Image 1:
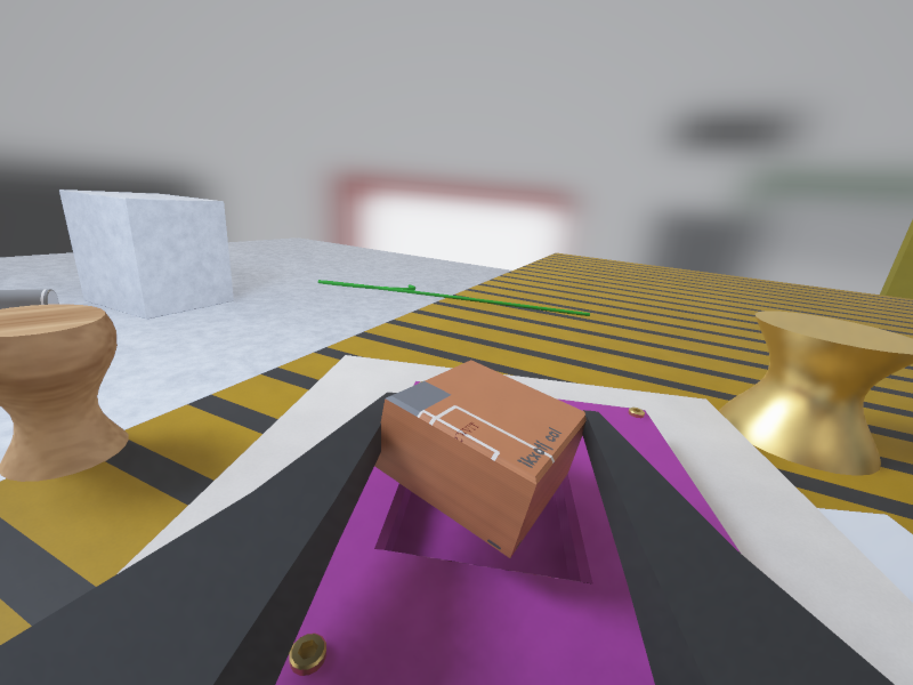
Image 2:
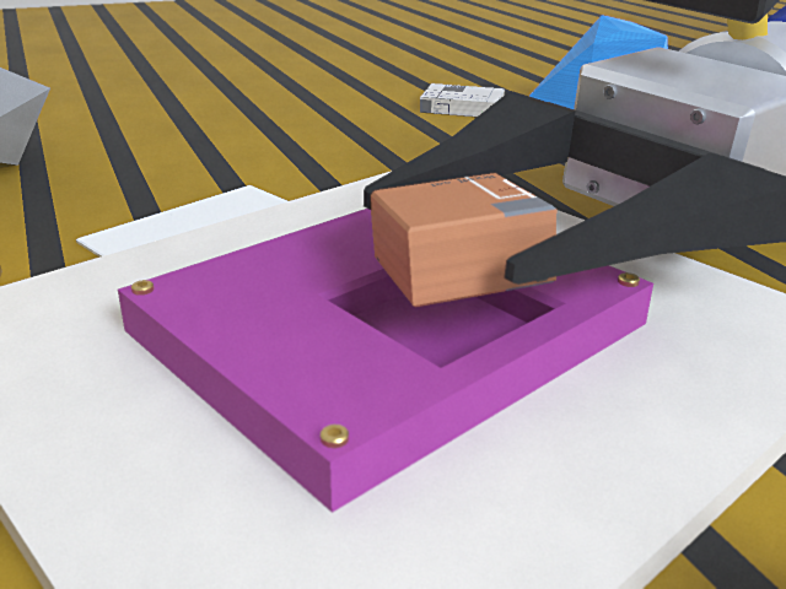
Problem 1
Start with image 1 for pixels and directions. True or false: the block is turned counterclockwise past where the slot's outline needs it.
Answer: False

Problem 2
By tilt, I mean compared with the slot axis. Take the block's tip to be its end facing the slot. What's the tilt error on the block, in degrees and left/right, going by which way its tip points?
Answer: 8° left

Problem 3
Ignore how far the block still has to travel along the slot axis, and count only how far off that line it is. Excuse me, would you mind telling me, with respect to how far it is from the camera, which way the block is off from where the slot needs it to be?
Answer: Too near the camera

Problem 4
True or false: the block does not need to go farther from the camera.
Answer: False

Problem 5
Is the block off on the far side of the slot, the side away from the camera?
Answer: No

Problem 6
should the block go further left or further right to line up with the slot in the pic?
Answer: further right

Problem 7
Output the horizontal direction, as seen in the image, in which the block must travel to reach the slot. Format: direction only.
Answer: right

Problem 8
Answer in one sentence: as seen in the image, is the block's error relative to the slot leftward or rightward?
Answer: Its error is leftward.

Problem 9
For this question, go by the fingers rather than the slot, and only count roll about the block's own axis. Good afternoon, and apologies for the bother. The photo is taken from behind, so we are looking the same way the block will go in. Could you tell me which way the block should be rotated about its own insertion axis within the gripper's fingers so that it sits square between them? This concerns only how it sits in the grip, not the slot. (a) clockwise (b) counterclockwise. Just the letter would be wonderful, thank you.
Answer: b
